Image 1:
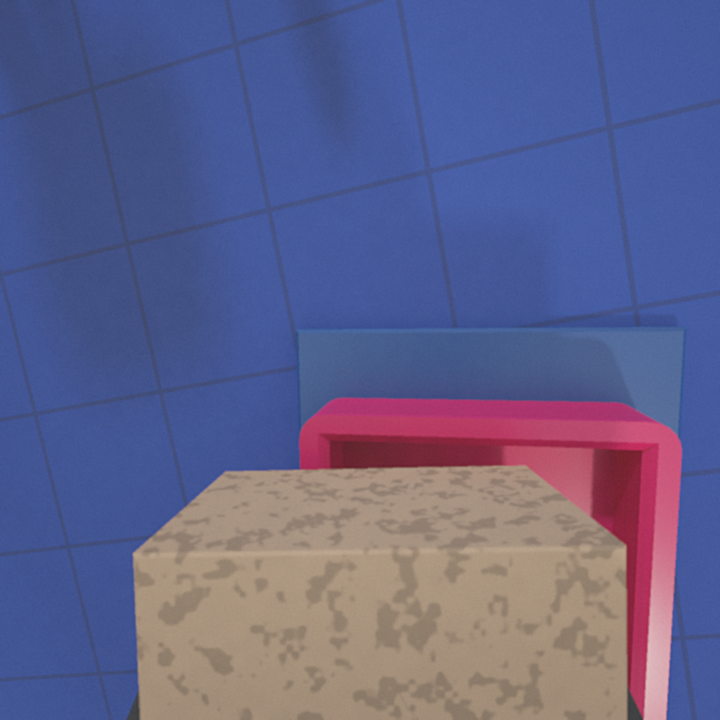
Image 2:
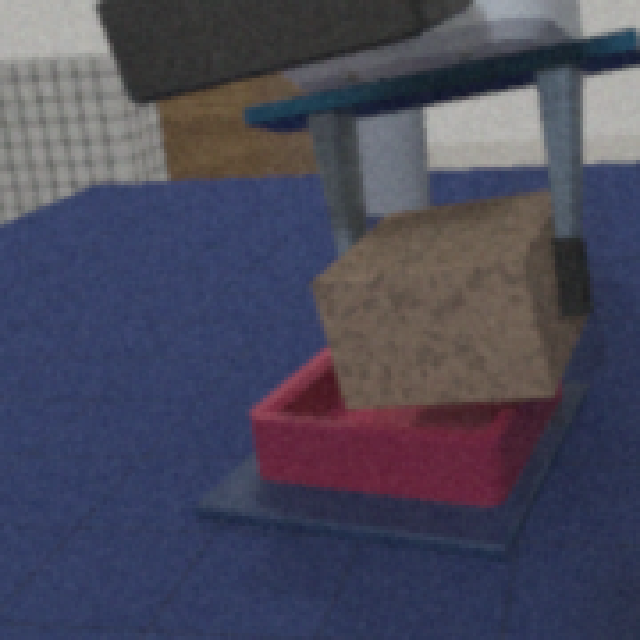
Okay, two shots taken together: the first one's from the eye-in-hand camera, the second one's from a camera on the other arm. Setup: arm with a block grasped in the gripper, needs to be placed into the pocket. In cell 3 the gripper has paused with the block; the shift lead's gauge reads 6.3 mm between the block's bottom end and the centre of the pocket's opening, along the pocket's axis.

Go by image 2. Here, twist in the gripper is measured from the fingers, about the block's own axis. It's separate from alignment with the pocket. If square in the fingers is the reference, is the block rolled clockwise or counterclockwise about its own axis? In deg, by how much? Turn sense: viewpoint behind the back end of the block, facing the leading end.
0.0°

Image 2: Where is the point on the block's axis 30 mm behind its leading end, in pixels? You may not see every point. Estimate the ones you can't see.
[453, 258]

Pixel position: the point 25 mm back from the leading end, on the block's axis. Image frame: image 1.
[380, 710]

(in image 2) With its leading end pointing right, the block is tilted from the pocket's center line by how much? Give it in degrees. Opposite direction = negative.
9.2

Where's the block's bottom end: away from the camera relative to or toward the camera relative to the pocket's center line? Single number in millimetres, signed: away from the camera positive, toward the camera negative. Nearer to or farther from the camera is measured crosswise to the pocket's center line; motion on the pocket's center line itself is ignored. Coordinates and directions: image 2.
-5.1

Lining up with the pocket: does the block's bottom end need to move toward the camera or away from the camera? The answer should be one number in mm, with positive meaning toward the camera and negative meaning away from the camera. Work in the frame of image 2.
-5.1

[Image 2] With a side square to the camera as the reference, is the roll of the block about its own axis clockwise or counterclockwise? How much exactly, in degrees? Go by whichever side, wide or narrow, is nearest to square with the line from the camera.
Clockwise, 22.1°

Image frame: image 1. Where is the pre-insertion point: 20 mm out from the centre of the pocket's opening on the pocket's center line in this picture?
[485, 665]

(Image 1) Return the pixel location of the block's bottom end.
[378, 614]

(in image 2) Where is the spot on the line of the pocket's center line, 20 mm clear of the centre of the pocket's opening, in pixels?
[408, 309]

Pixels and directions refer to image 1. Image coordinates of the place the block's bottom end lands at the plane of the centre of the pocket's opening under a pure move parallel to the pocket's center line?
[382, 595]

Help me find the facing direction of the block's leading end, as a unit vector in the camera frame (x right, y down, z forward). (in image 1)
[0.02, -0.03, 1.00]

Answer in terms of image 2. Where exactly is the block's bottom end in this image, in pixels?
[477, 355]

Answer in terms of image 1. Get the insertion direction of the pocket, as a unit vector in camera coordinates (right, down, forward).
[0.16, -0.11, 0.98]

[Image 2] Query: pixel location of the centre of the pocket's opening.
[413, 373]

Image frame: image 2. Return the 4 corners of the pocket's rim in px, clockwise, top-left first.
[272, 409], [362, 331], [540, 342], [481, 429]

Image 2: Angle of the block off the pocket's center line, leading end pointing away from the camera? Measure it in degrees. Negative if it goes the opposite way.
1.1

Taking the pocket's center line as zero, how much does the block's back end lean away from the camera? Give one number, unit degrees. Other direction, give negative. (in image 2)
-1.1

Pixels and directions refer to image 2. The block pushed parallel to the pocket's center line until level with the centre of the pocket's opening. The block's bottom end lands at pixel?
[478, 375]

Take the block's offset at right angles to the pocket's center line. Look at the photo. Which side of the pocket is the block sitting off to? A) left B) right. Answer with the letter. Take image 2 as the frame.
B

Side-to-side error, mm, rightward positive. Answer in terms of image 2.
18.8 mm

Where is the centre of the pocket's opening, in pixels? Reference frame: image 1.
[476, 594]

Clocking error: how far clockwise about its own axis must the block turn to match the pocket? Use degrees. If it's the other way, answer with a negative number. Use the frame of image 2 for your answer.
1.1
